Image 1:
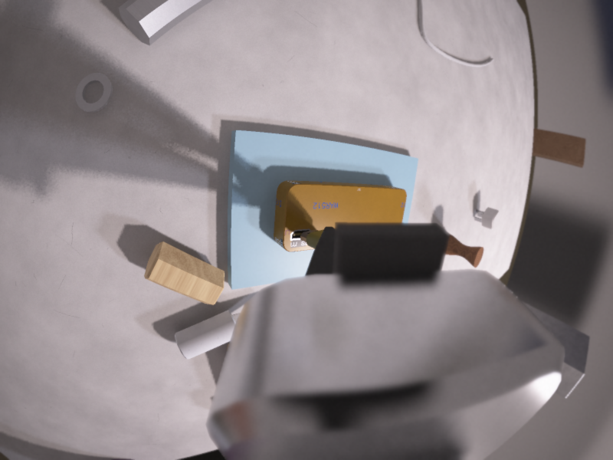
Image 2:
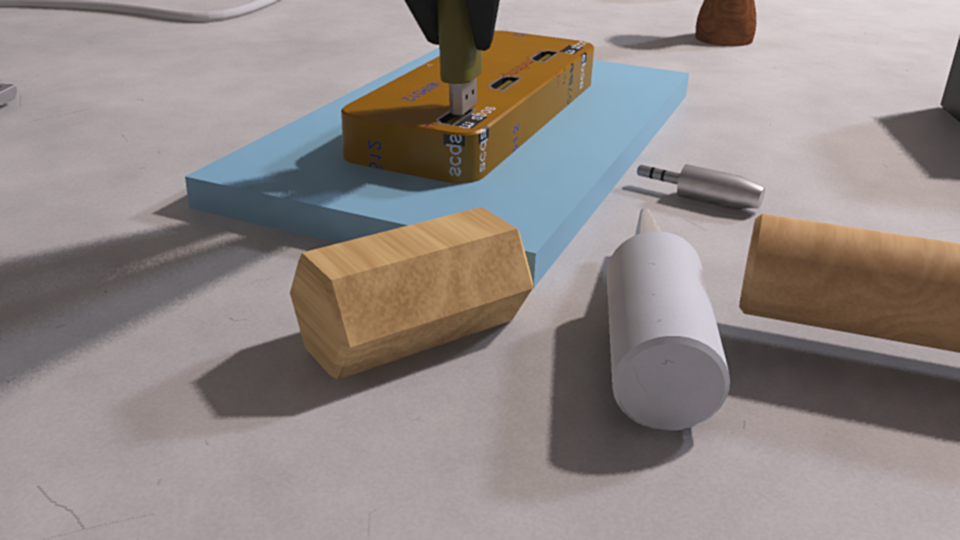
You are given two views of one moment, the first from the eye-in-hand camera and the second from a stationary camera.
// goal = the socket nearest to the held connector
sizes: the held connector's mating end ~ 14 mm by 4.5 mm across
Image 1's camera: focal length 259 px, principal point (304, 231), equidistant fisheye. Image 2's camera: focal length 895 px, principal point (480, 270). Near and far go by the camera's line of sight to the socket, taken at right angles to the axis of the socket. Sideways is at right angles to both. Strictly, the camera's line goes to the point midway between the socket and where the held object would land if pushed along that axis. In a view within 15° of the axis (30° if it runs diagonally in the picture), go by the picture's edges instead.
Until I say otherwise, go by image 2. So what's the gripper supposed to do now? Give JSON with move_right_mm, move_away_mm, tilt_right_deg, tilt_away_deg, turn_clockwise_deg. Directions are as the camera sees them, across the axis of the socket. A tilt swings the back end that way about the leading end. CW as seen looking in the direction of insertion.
{"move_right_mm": -2.2, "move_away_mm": -4.7, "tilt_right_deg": 3, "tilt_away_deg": -4, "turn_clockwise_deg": 7}
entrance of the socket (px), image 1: (301, 234)
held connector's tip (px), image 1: (309, 234)
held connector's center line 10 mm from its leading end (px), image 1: (318, 237)
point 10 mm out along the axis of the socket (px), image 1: (310, 239)
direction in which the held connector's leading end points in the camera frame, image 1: [-0.54, -0.23, 0.81]
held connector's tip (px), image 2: (462, 109)
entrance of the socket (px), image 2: (454, 116)
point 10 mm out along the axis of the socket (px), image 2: (455, 80)
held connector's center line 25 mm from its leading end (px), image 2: (460, 18)
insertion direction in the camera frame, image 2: [-0.03, 0.88, 0.47]
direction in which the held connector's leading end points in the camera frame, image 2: [0.02, 0.91, 0.41]
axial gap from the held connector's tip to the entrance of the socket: 0.5 mm
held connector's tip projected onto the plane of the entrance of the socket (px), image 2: (462, 110)
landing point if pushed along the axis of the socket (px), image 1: (308, 233)
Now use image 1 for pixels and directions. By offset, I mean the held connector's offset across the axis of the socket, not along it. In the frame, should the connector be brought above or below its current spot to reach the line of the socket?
Below
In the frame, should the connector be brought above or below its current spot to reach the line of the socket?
Below
